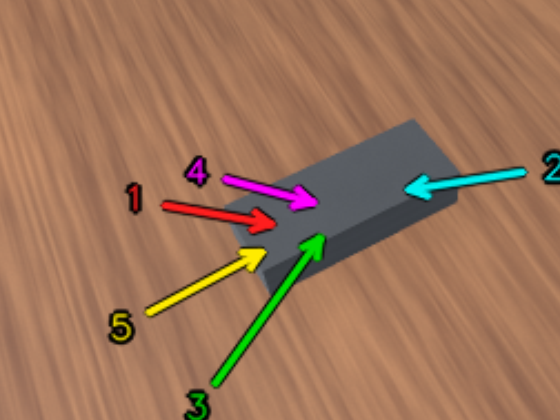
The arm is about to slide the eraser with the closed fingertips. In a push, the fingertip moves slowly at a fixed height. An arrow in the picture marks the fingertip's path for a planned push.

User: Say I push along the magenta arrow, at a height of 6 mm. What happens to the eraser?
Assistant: It slides, and turns counterclockwise by about 25° (seen from above).
